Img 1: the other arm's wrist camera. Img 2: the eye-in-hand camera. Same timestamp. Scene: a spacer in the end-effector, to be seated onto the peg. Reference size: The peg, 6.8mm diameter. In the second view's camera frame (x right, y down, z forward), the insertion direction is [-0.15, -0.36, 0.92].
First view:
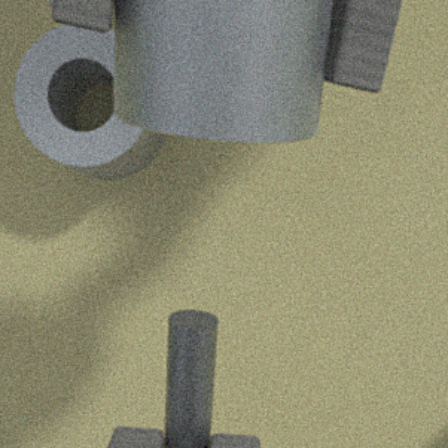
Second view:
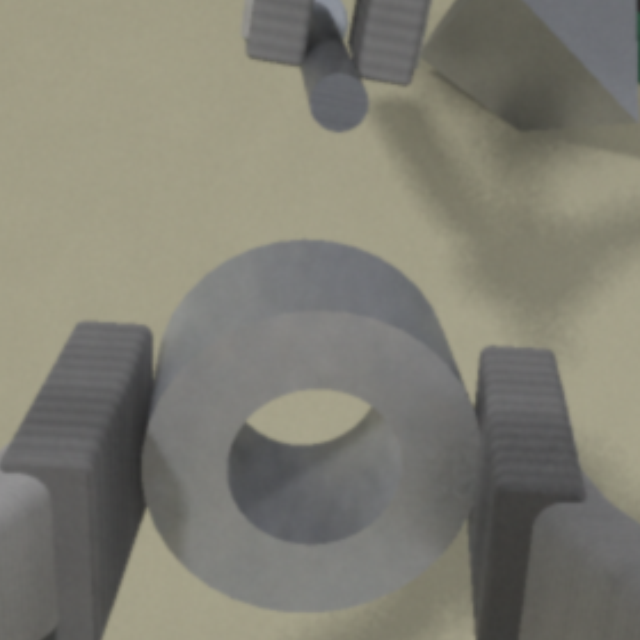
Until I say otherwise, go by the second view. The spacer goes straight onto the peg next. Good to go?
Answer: Not yet. Shift the spacer 9.4 mm to the right and 23.0 mm toward the viewer. Then push it straight on.
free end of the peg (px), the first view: (193, 319)
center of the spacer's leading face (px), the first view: (217, 122)
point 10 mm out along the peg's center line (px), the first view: (197, 248)
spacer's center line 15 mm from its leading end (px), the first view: (224, 13)
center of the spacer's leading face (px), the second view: (305, 377)
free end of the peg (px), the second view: (339, 103)
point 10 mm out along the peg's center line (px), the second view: (345, 122)
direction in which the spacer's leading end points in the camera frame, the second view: [-0.15, -0.36, 0.92]
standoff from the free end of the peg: 21.9 mm
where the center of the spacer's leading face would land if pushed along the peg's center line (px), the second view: (296, 303)
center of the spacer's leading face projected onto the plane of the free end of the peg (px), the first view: (209, 261)
